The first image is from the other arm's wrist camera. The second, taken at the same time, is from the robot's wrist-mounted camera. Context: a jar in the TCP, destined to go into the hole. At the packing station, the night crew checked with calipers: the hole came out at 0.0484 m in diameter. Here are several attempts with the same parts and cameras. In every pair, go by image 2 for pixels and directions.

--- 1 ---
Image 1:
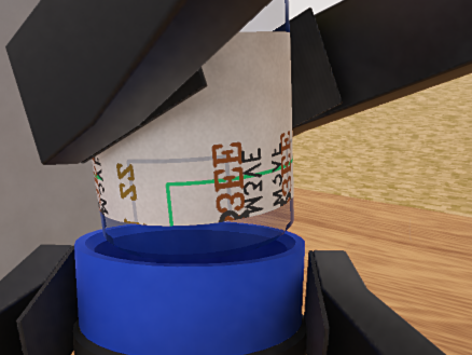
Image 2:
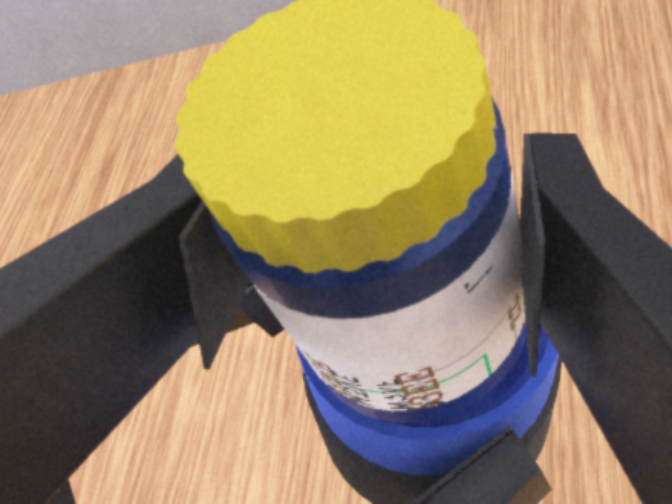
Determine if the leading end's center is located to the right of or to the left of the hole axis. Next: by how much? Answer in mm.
Left, 2.1 mm

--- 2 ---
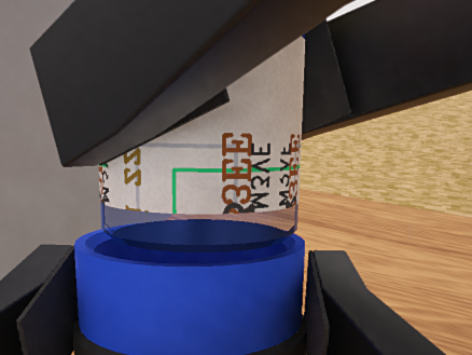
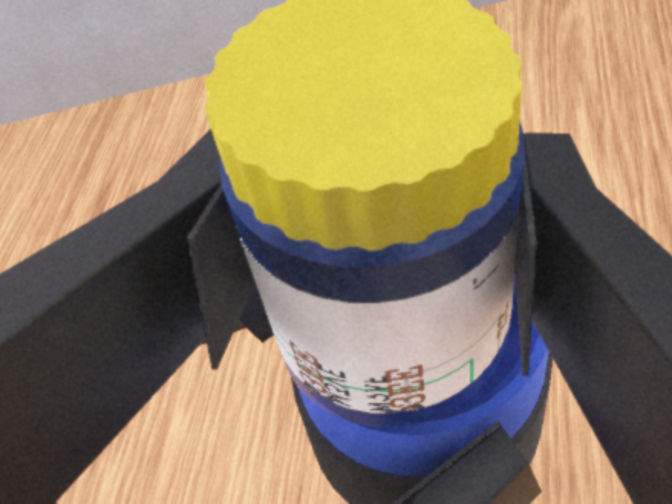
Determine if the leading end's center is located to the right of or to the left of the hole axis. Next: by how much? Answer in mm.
Left, 5.0 mm
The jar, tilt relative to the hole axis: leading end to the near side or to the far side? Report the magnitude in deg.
0°

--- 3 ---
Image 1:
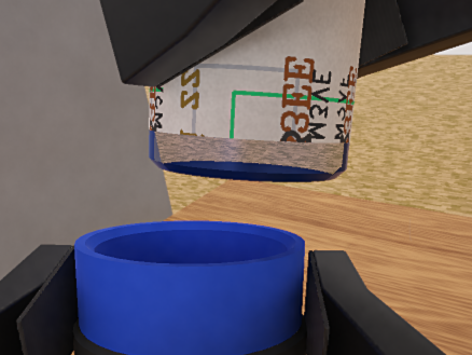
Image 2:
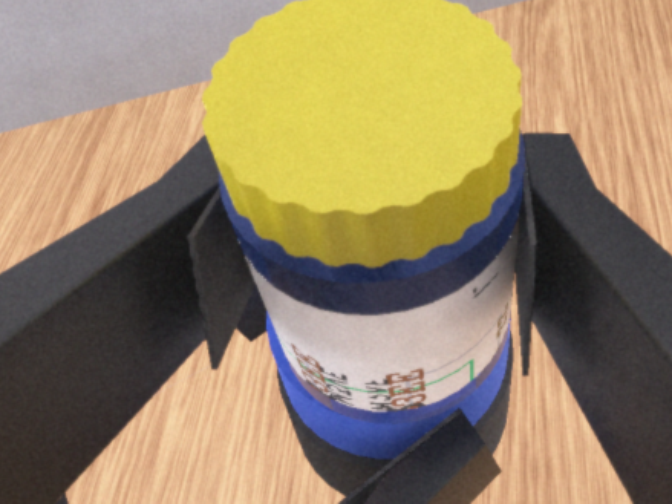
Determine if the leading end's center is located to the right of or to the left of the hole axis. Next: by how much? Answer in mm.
Right, 1.2 mm
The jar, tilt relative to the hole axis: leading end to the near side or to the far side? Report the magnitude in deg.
Far side, 3°
